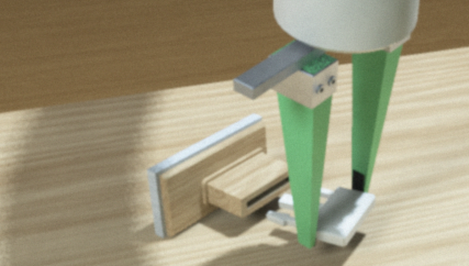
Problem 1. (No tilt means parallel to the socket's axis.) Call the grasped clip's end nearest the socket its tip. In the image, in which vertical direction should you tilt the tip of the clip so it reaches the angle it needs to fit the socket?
Up
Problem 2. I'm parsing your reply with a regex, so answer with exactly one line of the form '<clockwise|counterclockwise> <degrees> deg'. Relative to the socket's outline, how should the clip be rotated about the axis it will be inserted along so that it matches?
clockwise 5.2 deg
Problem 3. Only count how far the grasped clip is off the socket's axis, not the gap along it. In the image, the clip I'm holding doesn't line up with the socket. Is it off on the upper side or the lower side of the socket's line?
lower
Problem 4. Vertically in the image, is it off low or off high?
Low
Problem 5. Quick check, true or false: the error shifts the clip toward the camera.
True
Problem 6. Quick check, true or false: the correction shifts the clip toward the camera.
False
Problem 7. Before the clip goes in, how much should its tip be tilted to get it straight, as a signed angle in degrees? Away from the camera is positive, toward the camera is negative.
+8.7°
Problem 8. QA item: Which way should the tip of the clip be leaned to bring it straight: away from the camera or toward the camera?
The tip should be leaned 8.7° away from the camera.
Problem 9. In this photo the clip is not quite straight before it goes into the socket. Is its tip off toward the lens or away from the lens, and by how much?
Toward the lens, 8.7°
